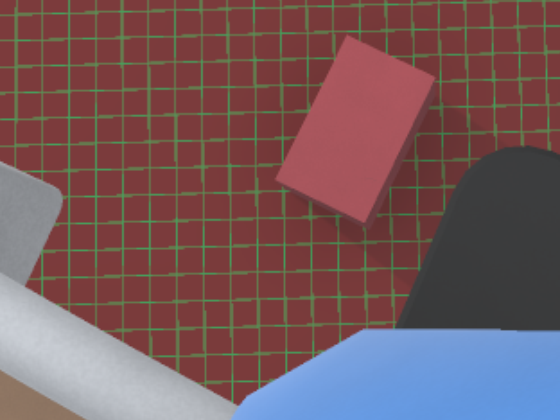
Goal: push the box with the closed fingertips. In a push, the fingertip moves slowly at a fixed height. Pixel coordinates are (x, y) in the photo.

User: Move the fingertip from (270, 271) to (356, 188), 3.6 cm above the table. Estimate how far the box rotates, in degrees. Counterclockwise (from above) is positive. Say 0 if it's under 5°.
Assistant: 10
